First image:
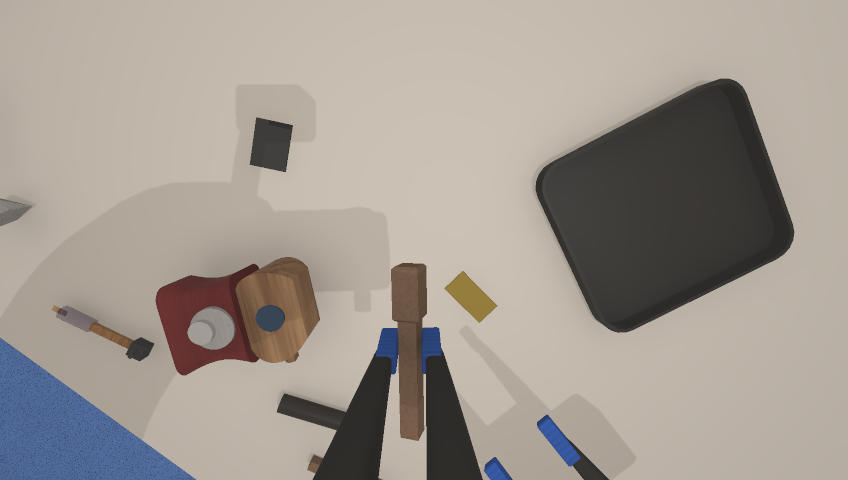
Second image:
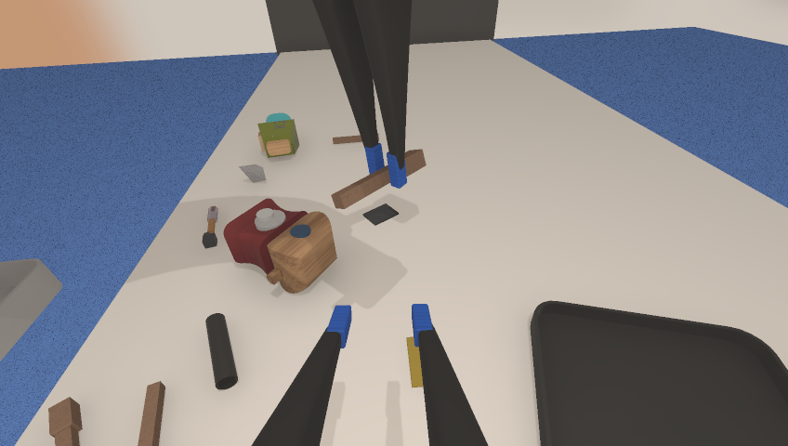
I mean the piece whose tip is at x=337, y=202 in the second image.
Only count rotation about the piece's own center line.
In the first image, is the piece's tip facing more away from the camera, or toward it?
Away
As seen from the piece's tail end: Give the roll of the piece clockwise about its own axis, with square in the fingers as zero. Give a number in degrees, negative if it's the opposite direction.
+18.0
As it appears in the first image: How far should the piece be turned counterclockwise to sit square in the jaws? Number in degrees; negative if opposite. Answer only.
+18.0
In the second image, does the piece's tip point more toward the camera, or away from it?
Toward
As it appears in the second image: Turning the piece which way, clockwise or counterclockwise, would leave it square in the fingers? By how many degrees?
Clockwise, 18.0°
